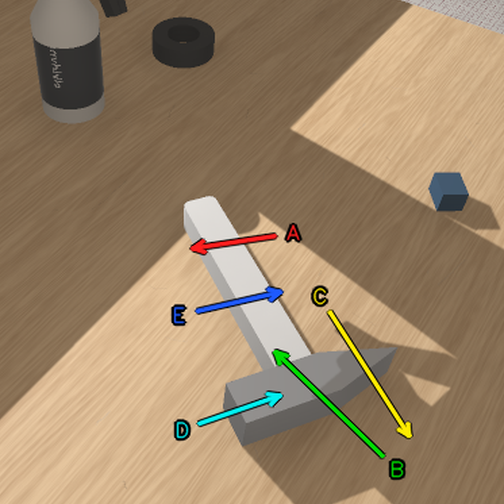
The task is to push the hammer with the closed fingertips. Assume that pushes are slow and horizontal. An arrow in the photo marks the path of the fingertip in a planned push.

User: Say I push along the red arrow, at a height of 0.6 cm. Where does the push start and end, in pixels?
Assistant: From (274, 236) to (193, 248)

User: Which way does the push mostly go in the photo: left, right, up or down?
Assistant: left

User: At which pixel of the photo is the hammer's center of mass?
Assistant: (294, 381)

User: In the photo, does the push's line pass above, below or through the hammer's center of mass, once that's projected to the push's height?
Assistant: Above it

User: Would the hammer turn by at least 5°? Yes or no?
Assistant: Yes
